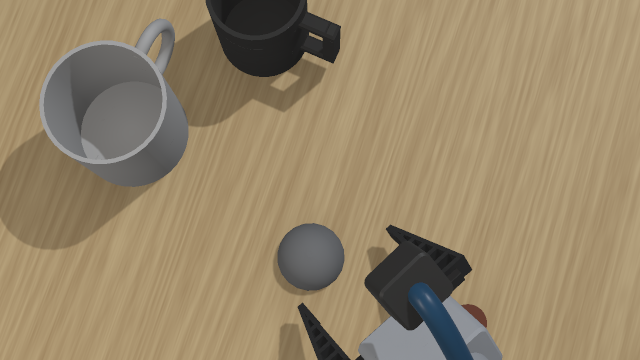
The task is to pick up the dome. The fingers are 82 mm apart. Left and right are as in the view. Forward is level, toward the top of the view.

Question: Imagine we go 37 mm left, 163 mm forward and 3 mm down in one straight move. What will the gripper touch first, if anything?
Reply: The dome
